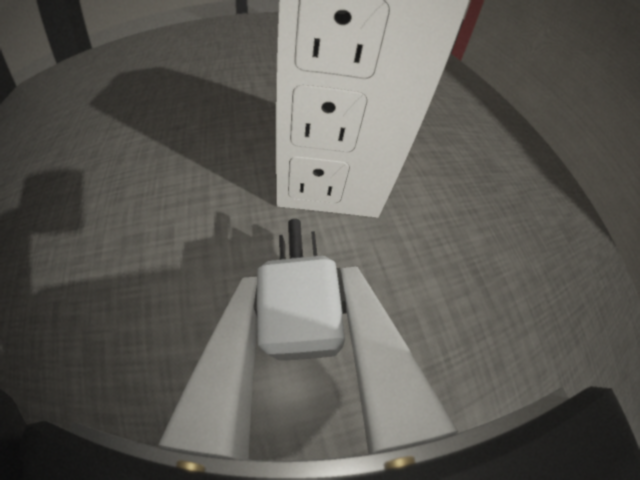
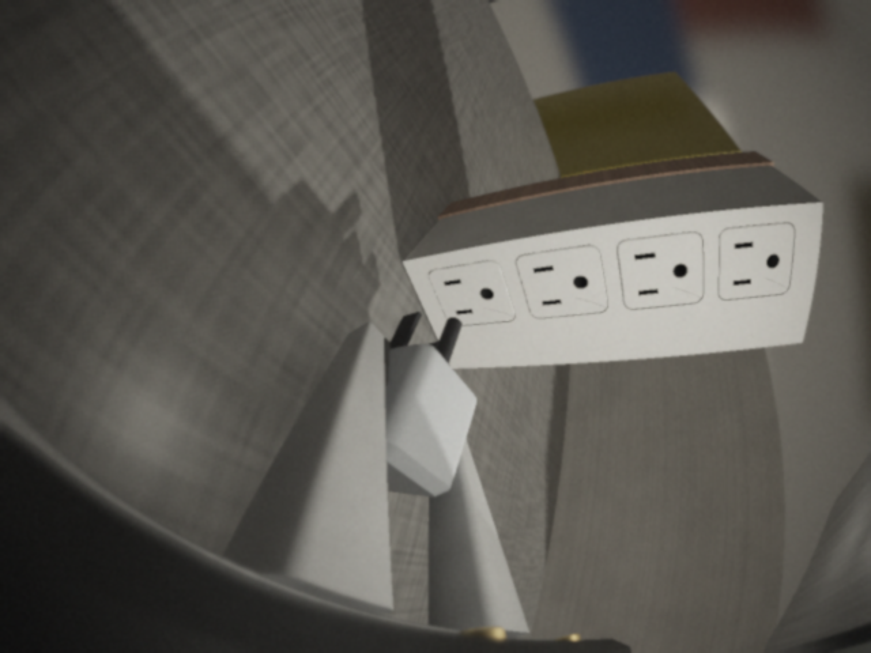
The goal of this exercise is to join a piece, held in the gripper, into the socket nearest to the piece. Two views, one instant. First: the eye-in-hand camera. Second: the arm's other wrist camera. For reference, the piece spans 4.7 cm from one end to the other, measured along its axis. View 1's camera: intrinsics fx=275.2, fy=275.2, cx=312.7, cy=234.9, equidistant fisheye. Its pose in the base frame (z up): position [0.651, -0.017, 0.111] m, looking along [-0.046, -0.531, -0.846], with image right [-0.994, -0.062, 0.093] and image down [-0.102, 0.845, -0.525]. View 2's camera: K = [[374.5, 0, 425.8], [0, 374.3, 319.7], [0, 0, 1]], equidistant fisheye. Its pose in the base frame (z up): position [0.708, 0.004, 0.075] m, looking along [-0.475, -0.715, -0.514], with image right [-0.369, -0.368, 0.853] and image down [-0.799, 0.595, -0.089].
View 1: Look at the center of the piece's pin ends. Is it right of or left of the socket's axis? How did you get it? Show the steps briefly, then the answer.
Tip at (296, 229), socket at (317, 181)
Gap along the axis ≈ 25.9 mm
Pushed straight in, it lands at (301, 180)
Its miss has a component of 15.1 px left
Scale that way ≈ 2.27 px/mm
Offset = 15.1 / 2.27 = 6.7 mm
Final answer: Left

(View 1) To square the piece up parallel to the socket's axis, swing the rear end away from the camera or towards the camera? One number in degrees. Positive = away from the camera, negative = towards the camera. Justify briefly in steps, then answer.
If it were straight, the piece would be seen about 57° from end-on
It's seen about 57° from end-on
Its rear end leans 57 - 57 = 0°
Final answer: 0

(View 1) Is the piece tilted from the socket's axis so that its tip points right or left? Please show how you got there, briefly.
Tip at (296, 229)
30 mm back along its center line: (301, 304)
If it were straight, that would be at (288, 304)
The difference has a component of 12.9 px right
At about 2.98 px/mm, that's 12.9 / 2.98 = 4.3 mm
Its rear end leans asin(4.3 / 30) = 8° that way, so its tip points left
Final answer: Left

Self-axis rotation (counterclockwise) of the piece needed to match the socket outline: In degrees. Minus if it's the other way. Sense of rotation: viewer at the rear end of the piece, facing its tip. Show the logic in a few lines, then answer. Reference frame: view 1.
Across its tip, its midline runs from (278, 231) to (314, 227)
Matched to the socket, that would run from (277, 230) to (314, 229)
So it's rolled about 9° counterclockwise
Final answer: -9
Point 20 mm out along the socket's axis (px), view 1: (314, 218)
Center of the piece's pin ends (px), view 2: (438, 325)
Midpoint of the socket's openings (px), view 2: (471, 295)
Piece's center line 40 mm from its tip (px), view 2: (388, 447)
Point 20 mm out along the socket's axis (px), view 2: (453, 331)
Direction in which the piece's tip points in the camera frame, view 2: [0.31, -0.70, 0.64]
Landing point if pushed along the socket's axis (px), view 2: (464, 280)
